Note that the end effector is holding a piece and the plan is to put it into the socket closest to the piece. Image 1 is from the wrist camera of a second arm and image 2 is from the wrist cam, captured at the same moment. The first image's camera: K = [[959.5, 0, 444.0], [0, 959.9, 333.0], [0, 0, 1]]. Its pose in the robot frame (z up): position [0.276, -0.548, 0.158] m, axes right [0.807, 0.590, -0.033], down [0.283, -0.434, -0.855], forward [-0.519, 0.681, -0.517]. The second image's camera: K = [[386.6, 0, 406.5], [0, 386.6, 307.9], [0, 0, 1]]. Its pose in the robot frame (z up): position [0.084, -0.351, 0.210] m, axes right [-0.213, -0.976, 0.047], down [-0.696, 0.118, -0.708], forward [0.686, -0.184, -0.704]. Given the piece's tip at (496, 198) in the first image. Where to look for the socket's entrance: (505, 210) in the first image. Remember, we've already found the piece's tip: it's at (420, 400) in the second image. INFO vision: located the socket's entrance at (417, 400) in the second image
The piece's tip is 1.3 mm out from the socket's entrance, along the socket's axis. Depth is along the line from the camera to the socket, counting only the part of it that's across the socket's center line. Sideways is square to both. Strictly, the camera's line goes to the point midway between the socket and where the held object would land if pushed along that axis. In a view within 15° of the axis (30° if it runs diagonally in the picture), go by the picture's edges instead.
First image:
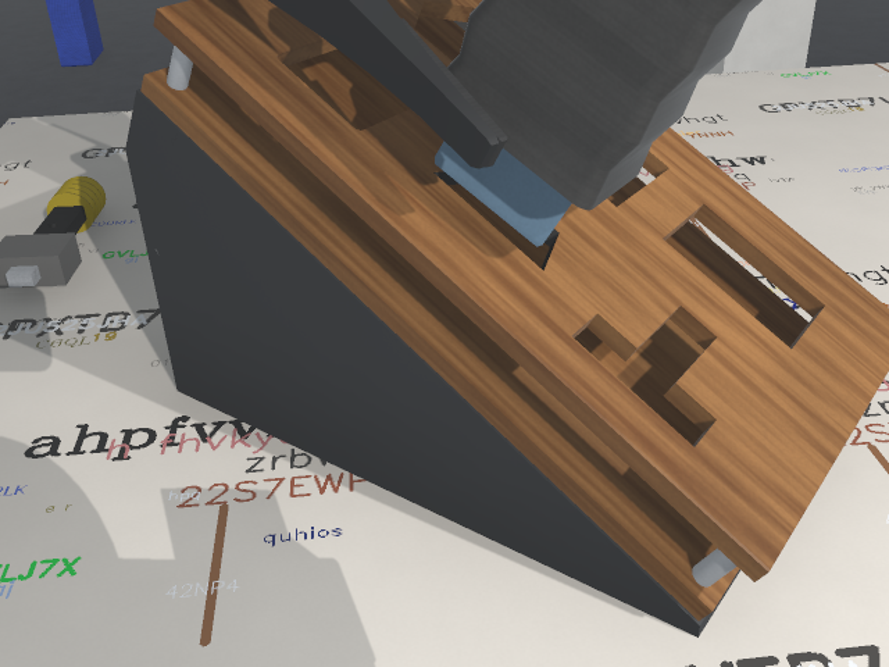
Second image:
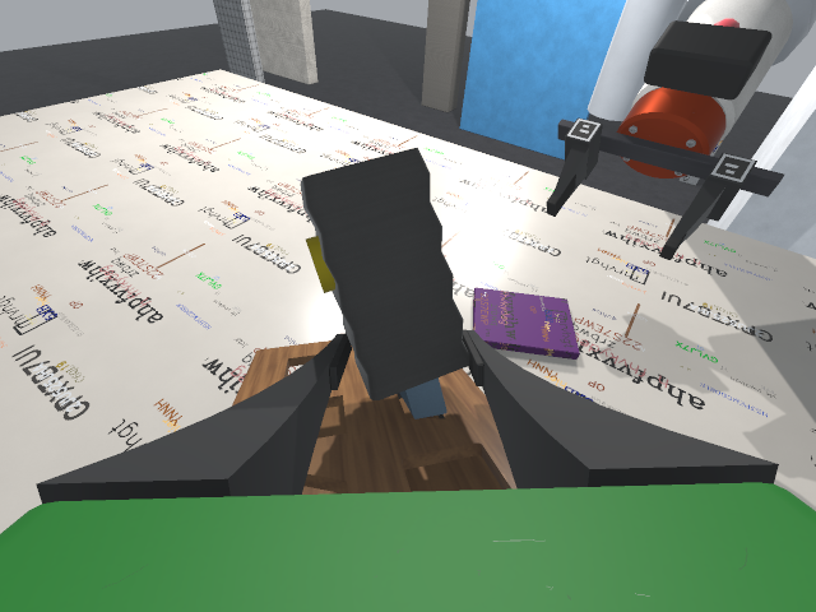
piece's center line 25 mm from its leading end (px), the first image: (555, 108)
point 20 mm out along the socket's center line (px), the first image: (544, 144)
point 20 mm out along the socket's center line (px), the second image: (414, 355)
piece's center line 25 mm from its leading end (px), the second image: (404, 346)
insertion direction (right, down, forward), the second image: [0.07, 0.96, 0.27]
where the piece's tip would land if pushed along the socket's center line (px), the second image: (420, 403)
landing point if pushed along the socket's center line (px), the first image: (493, 202)
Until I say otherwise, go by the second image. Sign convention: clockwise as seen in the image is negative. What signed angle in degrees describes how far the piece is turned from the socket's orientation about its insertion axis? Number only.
4
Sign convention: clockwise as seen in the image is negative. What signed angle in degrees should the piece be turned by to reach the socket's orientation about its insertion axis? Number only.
-4
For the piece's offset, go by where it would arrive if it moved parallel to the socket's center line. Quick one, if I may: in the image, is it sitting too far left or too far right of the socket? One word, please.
right
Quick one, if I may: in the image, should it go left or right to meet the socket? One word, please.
left
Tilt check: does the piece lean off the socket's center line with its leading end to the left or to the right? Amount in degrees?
right, 11°
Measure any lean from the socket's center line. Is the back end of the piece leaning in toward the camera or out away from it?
toward
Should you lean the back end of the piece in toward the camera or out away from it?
away
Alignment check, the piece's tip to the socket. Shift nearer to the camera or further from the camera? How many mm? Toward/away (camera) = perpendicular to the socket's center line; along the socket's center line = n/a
further, 3 mm
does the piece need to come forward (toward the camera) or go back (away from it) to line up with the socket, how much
back, 3 mm
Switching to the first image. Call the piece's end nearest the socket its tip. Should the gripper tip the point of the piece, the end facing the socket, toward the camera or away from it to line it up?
Away from it
